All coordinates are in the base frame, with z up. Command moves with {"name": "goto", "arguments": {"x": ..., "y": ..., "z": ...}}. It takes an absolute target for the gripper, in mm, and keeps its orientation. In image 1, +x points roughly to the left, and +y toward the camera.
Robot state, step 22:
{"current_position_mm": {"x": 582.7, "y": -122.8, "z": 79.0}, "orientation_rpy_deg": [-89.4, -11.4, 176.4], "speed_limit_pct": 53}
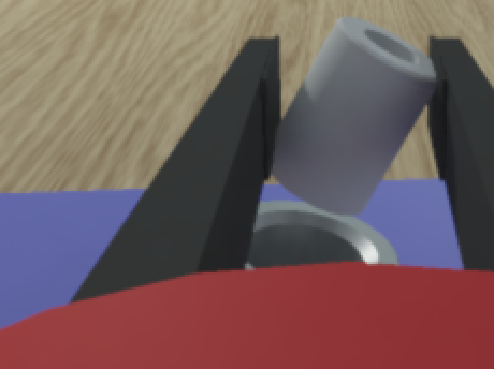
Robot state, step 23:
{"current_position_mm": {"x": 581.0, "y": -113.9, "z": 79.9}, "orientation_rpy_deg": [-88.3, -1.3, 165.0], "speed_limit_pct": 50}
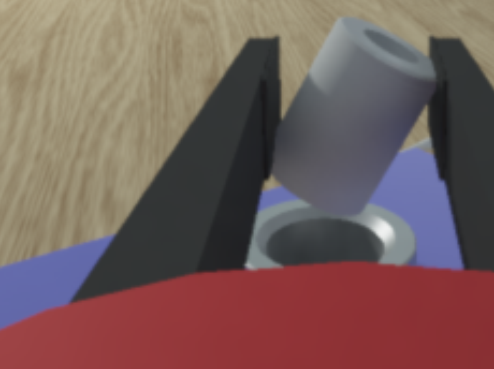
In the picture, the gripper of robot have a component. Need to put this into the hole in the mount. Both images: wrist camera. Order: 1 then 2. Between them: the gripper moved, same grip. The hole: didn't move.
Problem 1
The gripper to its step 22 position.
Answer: {"name": "goto", "arguments": {"x": 582.7, "y": -122.8, "z": 79.0}}
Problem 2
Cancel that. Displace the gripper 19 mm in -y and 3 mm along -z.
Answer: {"name": "goto", "arguments": {"x": 581.0, "y": -132.9, "z": 76.9}}
